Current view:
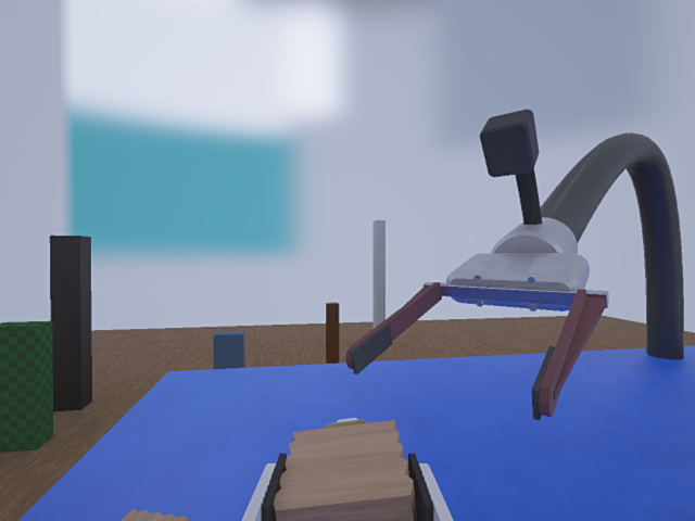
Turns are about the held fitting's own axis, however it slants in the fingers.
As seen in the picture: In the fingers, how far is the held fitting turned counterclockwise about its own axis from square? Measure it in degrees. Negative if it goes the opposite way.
7
